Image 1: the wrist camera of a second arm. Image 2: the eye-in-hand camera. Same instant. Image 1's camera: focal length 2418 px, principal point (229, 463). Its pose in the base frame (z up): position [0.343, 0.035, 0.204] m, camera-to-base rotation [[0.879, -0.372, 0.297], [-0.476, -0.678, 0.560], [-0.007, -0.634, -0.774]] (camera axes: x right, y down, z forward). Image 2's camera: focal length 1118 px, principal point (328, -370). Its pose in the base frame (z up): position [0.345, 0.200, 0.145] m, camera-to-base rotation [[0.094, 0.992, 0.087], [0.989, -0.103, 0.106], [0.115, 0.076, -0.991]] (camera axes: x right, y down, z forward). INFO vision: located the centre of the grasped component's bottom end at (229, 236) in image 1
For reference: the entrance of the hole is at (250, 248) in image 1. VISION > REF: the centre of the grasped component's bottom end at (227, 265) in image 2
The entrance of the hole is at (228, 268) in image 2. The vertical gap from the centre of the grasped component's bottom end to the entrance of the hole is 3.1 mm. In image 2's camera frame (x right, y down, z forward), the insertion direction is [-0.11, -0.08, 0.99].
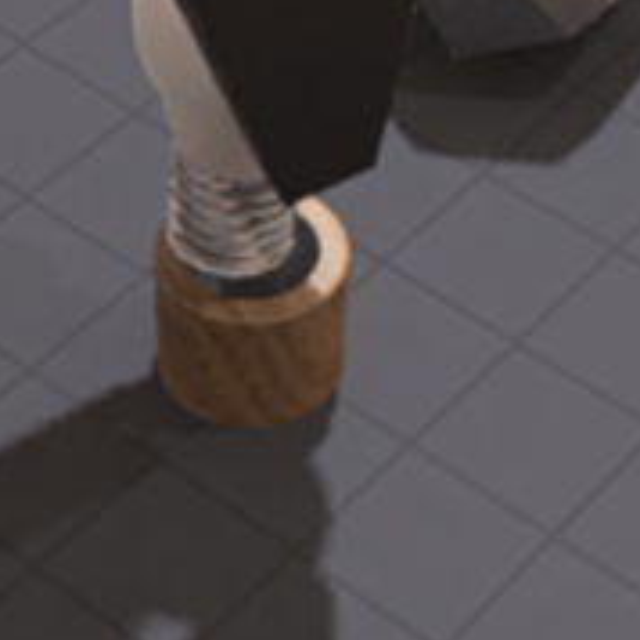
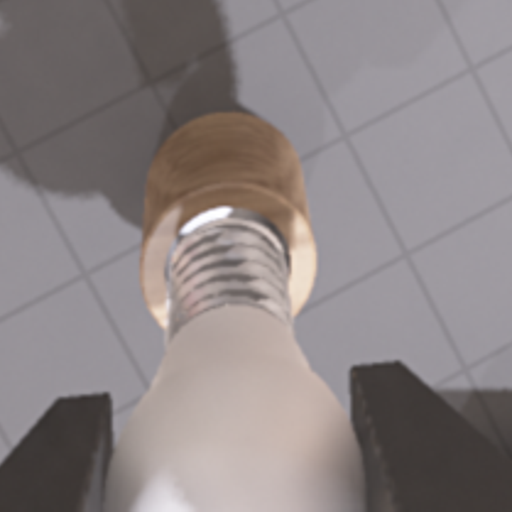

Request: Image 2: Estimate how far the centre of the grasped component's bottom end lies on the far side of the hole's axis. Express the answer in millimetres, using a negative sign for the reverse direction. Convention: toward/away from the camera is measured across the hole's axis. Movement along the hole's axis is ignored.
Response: -2.5

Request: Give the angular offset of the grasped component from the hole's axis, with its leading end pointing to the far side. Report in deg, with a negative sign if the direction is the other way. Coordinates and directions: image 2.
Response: -6

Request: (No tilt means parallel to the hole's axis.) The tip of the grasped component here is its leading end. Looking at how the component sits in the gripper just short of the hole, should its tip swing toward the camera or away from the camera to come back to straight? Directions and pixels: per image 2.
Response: Its tip should swing 6° away from the camera.

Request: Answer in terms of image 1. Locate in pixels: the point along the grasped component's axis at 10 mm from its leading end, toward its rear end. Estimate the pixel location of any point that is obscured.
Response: (238, 164)

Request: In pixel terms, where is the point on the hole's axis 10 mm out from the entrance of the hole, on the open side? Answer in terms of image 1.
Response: (250, 181)

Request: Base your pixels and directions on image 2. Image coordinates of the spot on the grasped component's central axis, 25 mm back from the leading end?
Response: (234, 459)

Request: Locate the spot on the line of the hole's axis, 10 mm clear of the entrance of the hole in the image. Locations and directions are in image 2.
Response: (230, 326)

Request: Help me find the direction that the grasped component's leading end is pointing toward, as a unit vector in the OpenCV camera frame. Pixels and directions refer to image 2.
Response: [-0.11, -0.18, 0.98]

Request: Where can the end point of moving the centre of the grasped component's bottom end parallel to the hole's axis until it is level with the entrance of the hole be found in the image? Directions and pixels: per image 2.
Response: (226, 249)

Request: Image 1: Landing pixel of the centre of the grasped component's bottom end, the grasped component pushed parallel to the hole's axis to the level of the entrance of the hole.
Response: (230, 256)

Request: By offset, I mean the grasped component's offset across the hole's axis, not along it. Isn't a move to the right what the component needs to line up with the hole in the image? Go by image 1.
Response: Yes

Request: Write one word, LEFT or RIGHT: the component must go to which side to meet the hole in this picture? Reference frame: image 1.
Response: RIGHT
